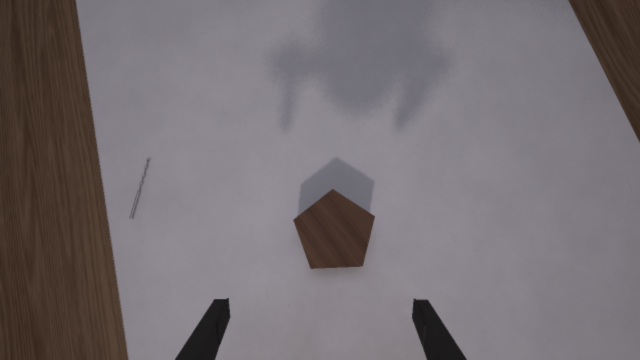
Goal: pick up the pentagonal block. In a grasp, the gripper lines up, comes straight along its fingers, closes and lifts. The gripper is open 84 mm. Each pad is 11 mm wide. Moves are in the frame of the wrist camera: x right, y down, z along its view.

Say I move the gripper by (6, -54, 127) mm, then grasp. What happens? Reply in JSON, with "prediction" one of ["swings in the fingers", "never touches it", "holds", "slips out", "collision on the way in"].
{"prediction": "slips out"}

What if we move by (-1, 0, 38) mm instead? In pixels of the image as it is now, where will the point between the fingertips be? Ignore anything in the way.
(319, 283)

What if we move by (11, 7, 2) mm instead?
(345, 321)
